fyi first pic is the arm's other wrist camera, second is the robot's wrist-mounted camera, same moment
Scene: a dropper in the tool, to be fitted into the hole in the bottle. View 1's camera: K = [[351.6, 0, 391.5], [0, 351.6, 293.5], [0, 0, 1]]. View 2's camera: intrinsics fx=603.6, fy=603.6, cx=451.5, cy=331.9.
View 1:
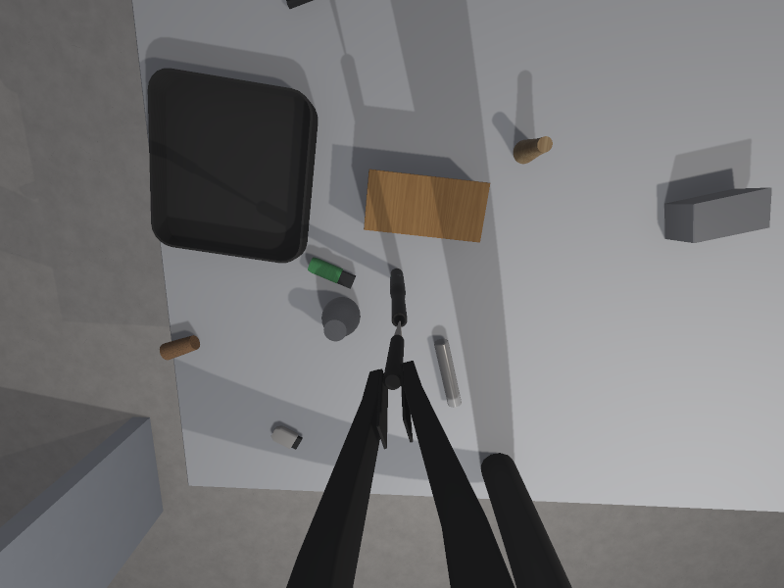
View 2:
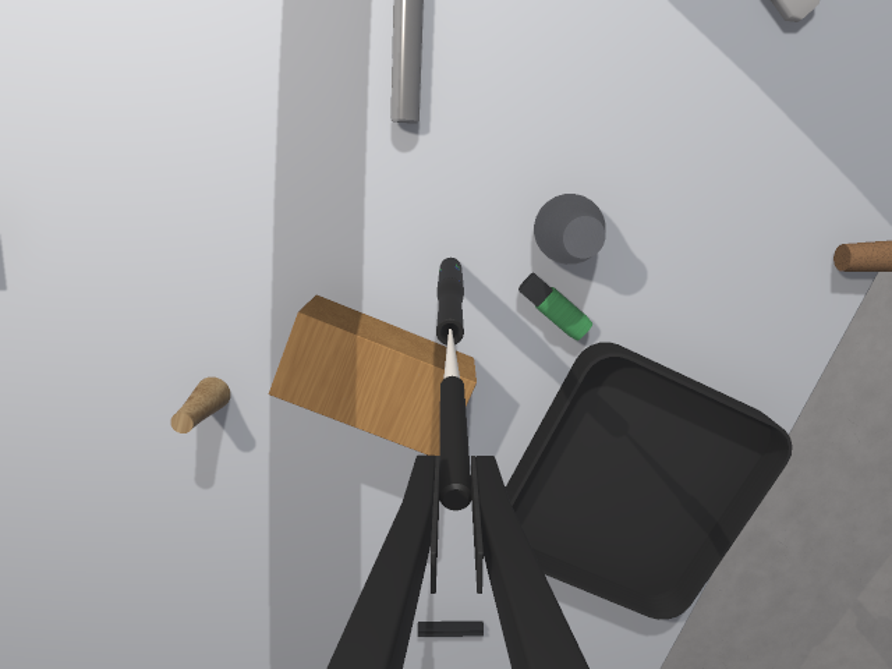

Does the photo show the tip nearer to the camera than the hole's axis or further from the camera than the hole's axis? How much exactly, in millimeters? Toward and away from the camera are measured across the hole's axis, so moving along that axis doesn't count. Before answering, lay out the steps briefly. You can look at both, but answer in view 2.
View 2: tip at [450, 329], hole at [450, 332]
View 1: tip at [399, 321], hole at [399, 320]
Let g be the gap along the axis, d the offset away from view 2's camera, and s the offset to the right in view 2
s ≈ 0.1 mm
In view 2 it looks -1.1 mm out along the axis: 0.27 g + 0.96 d = -1.1
In view 1 it looks 1.2 mm out along the axis: 0.33 g - 0.92 d + 0.2 s = 1.2
Solving: g = 0.2 mm, d = -1.2 mm
=> 1.2 mm nearer

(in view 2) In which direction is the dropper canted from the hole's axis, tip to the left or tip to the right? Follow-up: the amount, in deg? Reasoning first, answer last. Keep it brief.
Tip at [450, 329]
50 mm back along its center line: [452, 383]
If it were straight, that would be at [450, 367]
The difference has a component of 2.3 px to the right
At about 2.85 px/mm, that's 2.3 / 2.85 = 0.8 mm
Its rear end leans asin(0.8 / 50) = 1° that way, so its tip points to the left
=> 1 degree left

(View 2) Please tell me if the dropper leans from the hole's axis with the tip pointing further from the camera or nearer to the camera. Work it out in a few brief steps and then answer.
If it were straight, the dropper would be seen about 15° from end-on
It's seen about 22° from end-on
Its rear end leans 22 - 15 = 7° further from the camera, so its tip points nearer to the camera
=> nearer
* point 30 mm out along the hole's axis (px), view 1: [400, 334]
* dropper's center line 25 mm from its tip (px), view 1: [398, 330]
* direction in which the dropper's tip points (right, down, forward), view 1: [0.05, -0.15, 0.99]
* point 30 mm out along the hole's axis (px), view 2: [449, 353]
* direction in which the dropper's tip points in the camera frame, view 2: [-0.01, -0.38, 0.92]
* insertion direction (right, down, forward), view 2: [0.00, -0.27, 0.96]
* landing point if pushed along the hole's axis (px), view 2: [450, 329]
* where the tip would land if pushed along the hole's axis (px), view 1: [399, 321]
